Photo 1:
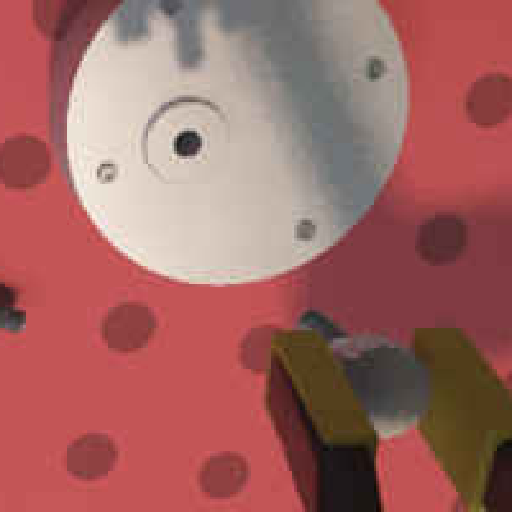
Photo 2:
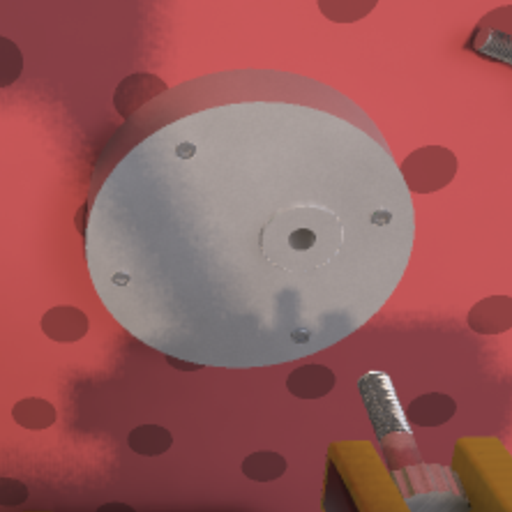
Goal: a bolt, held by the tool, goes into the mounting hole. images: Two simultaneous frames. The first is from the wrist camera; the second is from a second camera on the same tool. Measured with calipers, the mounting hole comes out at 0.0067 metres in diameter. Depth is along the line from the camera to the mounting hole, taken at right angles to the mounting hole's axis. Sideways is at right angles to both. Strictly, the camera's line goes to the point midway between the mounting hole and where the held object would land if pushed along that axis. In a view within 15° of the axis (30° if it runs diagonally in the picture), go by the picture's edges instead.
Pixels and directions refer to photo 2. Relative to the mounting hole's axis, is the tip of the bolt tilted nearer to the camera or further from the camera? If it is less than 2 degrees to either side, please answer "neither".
Nearer
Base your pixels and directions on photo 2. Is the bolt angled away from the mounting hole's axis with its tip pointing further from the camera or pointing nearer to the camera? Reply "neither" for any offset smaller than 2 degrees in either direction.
Nearer
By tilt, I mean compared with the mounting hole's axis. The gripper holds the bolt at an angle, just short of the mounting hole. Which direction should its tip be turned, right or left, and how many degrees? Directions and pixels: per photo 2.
Right, 3 degrees
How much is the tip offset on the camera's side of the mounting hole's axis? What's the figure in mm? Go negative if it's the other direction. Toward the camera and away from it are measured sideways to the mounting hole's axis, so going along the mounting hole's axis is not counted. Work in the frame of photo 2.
+11.3
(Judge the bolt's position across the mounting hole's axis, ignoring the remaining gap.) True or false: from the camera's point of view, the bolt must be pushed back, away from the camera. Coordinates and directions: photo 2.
True
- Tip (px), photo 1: [312, 325]
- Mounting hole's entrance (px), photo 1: [187, 143]
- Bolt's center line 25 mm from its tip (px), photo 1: [373, 382]
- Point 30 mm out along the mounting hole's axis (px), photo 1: [240, 188]
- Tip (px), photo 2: [372, 380]
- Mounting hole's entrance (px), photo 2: [301, 239]
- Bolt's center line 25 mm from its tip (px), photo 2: [418, 496]
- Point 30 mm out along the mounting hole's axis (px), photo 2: [323, 315]
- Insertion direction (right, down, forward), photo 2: [0.09, -0.55, 0.83]
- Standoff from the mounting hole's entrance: 64.9 mm
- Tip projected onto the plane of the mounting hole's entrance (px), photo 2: [312, 196]
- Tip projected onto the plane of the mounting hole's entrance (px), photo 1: [182, 196]
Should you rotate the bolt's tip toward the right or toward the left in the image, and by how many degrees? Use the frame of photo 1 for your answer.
Toward the left, 6°
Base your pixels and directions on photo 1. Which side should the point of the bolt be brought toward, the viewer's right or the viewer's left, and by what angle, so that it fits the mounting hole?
The viewer's left, 6°
